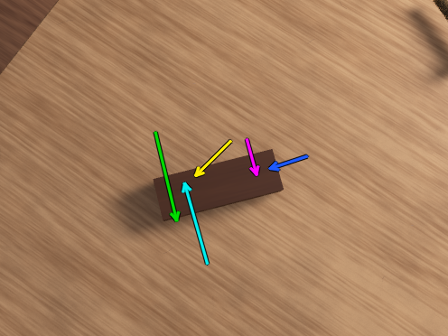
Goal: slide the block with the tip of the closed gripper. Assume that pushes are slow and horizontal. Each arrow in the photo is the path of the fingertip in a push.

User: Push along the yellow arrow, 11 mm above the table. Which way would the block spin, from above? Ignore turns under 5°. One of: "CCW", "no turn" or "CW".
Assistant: CCW
